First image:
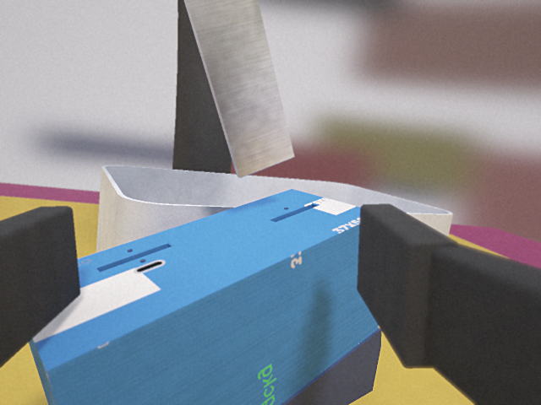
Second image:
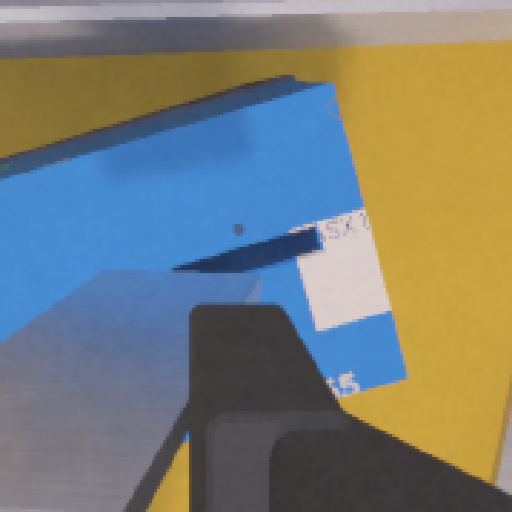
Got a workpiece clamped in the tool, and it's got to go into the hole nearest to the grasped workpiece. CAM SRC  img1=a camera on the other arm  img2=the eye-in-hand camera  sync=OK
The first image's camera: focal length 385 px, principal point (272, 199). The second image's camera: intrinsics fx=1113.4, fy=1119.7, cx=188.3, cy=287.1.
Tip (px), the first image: (266, 166)
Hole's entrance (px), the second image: (246, 259)
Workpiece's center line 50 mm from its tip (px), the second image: (107, 359)
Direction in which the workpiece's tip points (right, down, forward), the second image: [0.16, -0.18, 0.97]
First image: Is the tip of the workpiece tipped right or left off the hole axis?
Right
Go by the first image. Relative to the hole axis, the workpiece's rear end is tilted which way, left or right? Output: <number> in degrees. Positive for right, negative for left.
-10
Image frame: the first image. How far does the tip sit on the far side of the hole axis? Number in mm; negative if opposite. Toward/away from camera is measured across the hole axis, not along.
-5.0
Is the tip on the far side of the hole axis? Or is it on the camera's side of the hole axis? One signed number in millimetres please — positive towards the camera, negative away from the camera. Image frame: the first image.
5.0
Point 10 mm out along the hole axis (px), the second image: (251, 268)
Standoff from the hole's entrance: 22.4 mm
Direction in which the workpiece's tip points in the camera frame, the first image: [0.24, 0.89, 0.39]
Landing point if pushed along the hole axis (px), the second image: (178, 259)
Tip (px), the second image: (182, 281)
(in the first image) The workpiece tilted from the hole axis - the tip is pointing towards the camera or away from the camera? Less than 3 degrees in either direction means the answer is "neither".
Away
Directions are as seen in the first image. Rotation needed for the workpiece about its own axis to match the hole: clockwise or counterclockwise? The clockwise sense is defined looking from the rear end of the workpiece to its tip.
Counterclockwise
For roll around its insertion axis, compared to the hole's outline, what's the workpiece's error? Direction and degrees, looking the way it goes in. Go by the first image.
Clockwise 16°
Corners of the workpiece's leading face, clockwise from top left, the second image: (104, 269), (262, 274), (261, 294), (104, 289)
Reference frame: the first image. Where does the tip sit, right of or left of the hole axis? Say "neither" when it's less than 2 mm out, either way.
Left
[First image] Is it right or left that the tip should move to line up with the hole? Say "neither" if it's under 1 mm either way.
Right
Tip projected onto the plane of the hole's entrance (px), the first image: (269, 217)
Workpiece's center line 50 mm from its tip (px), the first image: (232, 39)
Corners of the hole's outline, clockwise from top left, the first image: (268, 219), (312, 202), (319, 204), (275, 221)
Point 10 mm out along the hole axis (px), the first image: (293, 190)
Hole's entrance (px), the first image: (294, 211)
